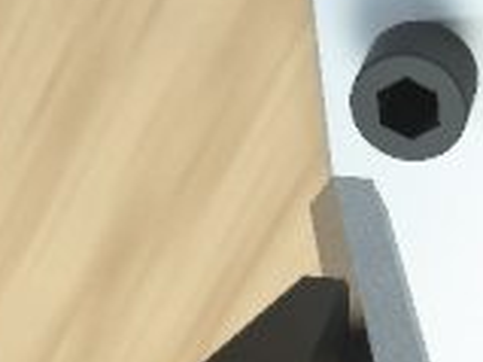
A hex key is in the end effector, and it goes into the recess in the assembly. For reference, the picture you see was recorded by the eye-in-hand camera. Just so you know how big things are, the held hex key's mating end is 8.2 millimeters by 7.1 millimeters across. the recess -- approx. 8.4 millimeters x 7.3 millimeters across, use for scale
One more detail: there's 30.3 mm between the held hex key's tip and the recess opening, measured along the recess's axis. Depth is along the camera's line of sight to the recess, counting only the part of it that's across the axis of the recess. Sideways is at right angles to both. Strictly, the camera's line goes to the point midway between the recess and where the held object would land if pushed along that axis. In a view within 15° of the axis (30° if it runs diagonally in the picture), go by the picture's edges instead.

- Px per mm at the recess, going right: 8.5
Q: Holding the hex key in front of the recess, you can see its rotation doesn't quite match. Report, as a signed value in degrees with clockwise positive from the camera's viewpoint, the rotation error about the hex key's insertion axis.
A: -19 degrees
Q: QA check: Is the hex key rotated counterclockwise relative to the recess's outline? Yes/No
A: Yes
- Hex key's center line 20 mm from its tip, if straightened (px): [308, 300]
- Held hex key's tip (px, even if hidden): [348, 205]
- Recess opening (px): [408, 108]
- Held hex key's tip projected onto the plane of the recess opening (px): [395, 92]
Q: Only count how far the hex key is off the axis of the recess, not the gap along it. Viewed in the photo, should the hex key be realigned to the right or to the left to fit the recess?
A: Right
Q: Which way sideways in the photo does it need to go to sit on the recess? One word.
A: right
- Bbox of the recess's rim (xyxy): [377, 78, 439, 138]
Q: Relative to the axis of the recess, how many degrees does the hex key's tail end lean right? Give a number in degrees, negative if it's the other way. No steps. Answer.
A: 14
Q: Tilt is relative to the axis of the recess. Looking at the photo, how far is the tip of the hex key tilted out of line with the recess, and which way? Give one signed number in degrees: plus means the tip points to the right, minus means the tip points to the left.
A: -14°
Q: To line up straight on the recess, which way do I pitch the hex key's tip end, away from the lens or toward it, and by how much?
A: Toward the lens, 8°
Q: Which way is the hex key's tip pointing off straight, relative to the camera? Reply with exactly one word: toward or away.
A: away
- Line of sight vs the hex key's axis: 25°
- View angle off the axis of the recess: 25°
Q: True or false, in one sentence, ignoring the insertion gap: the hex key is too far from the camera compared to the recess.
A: False, it is not too far from the camera.
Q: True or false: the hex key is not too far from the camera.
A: True
